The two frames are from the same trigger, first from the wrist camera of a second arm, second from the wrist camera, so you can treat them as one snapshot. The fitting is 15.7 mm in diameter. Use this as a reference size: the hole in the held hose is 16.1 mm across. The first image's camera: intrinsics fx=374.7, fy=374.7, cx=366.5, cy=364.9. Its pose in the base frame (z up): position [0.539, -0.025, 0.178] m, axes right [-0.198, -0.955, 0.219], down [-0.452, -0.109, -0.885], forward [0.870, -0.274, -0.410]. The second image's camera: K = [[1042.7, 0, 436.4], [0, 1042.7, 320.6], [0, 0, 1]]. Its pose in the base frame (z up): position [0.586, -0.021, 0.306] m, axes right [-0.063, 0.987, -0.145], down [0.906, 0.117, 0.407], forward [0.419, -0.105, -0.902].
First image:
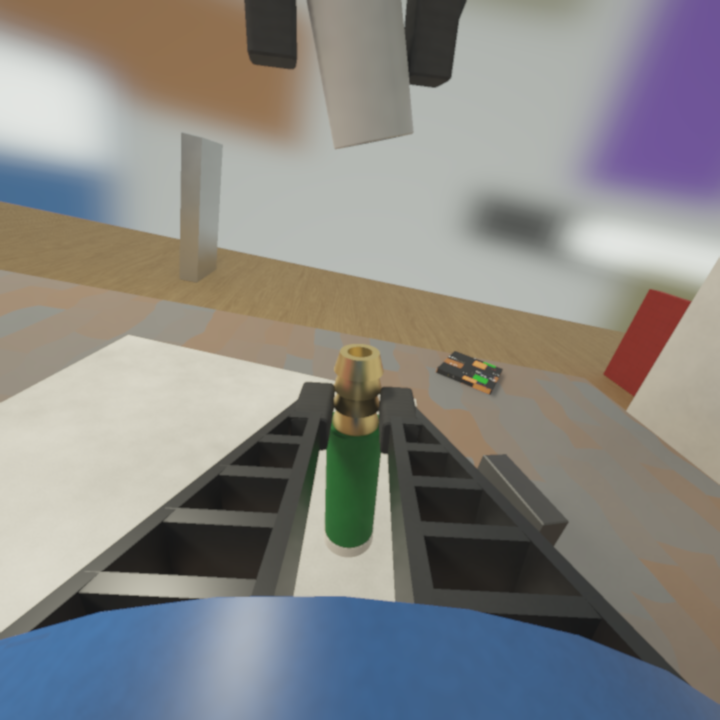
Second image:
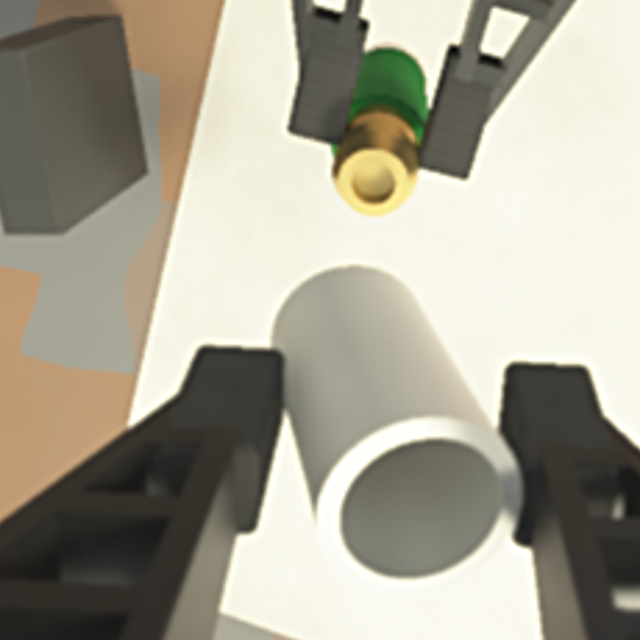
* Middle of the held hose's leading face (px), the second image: (348, 336)
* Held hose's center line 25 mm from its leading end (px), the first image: (354, 7)
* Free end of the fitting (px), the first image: (360, 351)
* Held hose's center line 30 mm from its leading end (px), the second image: (401, 462)
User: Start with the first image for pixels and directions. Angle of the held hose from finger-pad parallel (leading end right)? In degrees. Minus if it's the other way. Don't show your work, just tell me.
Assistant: +14
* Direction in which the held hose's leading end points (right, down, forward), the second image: [-0.25, -0.41, 0.88]
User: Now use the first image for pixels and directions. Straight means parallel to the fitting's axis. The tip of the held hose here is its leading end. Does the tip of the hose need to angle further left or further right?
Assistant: Further left
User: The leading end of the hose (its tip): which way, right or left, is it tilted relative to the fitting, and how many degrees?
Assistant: Right, 14°
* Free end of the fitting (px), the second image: (373, 183)
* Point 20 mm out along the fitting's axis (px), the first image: (364, 287)
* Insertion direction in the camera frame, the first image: [-0.07, 0.89, 0.45]
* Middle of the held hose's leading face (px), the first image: (373, 141)
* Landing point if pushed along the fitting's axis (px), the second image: (369, 198)
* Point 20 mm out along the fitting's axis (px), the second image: (368, 222)
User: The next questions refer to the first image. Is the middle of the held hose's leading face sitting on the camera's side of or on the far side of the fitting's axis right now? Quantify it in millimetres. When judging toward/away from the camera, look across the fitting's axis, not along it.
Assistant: Far side, 2.8 mm
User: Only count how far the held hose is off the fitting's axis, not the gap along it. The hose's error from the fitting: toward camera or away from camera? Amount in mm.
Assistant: Away from camera, 2.8 mm.
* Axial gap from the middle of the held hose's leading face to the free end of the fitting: 55.7 mm
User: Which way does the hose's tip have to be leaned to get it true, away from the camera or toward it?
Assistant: Toward
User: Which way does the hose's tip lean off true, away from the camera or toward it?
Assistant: Away
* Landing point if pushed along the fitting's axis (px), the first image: (360, 348)
